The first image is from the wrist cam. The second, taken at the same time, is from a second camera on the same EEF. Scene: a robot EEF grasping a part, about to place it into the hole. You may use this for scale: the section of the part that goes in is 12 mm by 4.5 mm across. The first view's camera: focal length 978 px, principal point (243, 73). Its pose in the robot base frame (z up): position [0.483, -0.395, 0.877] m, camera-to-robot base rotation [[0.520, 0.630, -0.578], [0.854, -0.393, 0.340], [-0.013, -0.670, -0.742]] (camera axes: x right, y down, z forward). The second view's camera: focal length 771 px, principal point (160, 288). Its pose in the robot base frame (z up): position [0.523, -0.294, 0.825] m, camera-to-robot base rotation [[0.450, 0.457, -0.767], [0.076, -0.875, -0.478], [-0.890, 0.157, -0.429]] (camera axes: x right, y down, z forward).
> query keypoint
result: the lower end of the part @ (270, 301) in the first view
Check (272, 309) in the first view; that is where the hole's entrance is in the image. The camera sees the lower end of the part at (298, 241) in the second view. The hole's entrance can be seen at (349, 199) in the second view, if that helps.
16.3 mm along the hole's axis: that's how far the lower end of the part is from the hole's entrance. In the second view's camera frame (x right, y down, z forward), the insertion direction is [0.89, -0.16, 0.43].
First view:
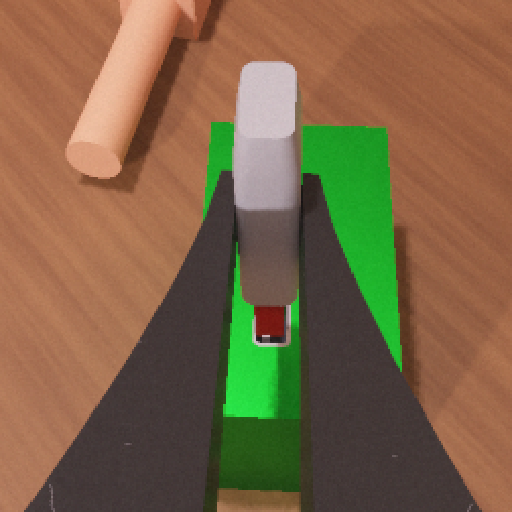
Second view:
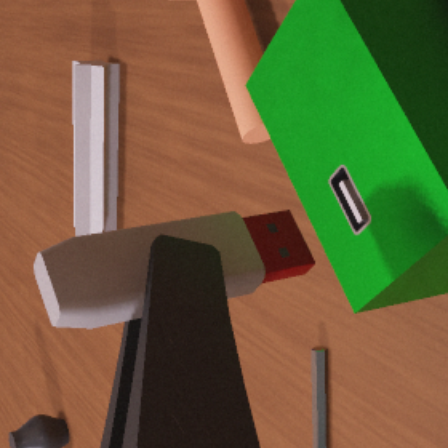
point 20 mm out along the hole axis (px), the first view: (273, 248)
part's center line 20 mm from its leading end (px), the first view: (269, 233)
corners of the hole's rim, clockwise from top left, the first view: (258, 276), (288, 278), (286, 344), (255, 342)
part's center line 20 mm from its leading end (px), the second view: (206, 259)
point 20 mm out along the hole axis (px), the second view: (266, 210)
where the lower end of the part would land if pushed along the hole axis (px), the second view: (364, 230)
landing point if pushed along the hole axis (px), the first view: (270, 349)

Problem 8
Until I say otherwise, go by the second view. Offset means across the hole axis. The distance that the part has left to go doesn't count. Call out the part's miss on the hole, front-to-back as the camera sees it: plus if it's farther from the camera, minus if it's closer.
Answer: -3 mm

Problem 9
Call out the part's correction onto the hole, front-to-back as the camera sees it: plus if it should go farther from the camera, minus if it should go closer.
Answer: +3 mm

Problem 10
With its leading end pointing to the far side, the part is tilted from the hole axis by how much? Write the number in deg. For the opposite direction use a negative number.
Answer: 0

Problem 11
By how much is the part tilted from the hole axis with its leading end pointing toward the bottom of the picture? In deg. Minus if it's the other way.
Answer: -1
